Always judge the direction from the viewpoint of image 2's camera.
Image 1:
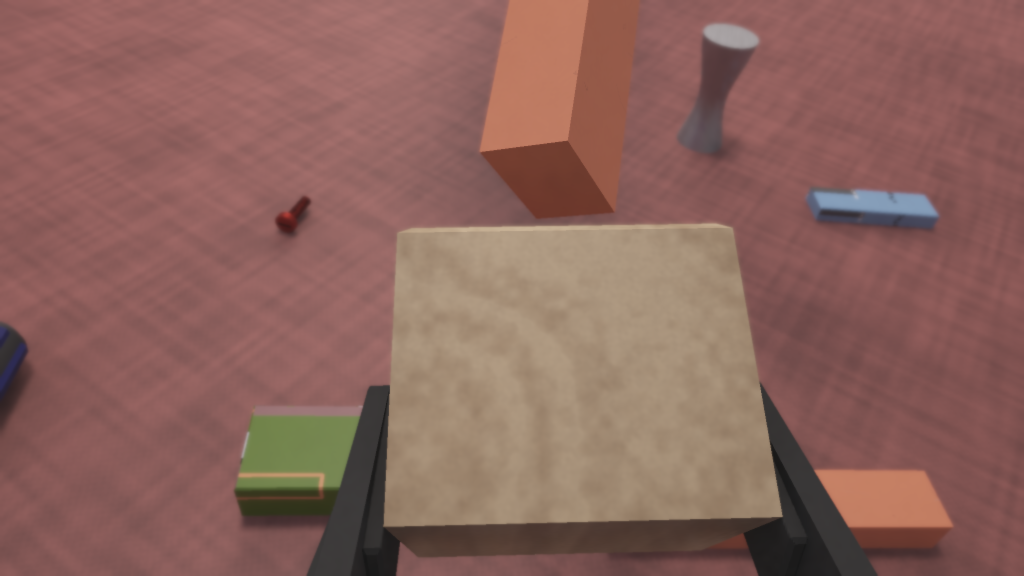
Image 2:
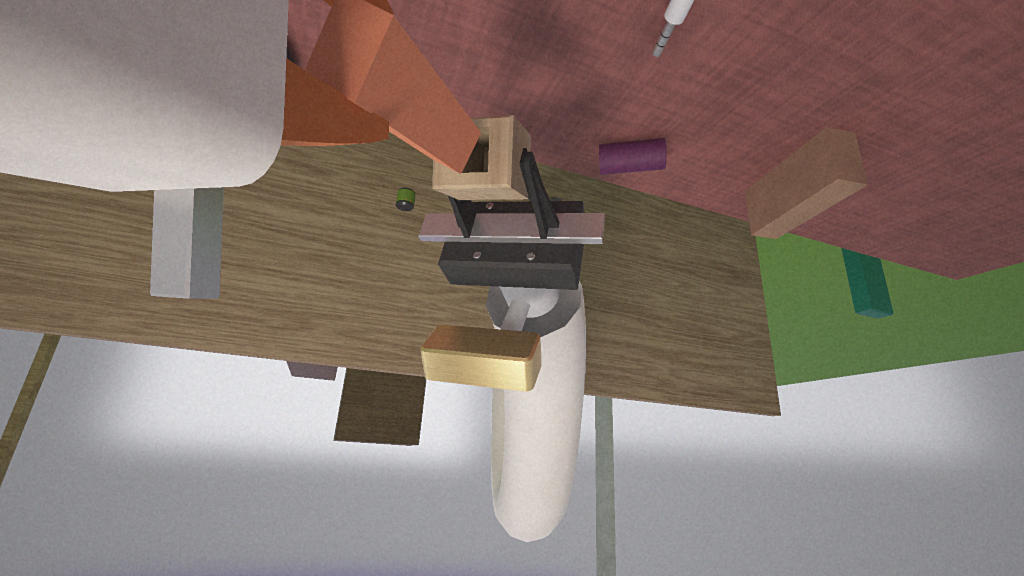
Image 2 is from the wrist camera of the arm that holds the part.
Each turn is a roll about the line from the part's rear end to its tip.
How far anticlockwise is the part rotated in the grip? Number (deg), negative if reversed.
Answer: -25.5
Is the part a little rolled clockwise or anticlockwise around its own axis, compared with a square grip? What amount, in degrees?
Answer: 25.5 degrees clockwise
